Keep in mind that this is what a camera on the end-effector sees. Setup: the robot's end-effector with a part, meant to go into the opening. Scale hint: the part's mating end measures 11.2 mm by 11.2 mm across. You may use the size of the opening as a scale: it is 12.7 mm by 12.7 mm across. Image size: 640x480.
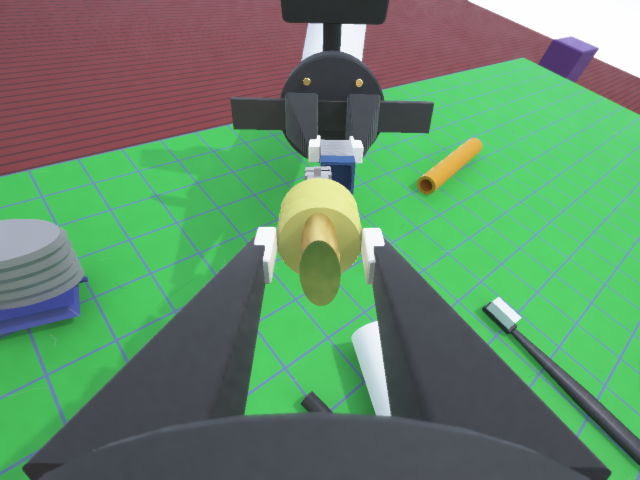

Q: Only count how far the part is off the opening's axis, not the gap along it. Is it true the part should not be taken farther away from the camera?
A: No
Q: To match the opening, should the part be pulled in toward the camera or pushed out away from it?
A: Pushed out
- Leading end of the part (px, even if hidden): [318, 178]
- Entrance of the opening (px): [337, 178]
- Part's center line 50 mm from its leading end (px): [319, 239]
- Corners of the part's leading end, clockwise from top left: [305, 167], [330, 166], [330, 188], [306, 189]
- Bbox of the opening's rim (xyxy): [322, 164, 352, 192]
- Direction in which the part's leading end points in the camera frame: [-0.01, -0.54, 0.84]
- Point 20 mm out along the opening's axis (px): [339, 198]
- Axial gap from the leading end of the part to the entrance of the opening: 2 mm
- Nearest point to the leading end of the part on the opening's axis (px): [337, 180]
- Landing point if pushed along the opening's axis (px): [318, 176]
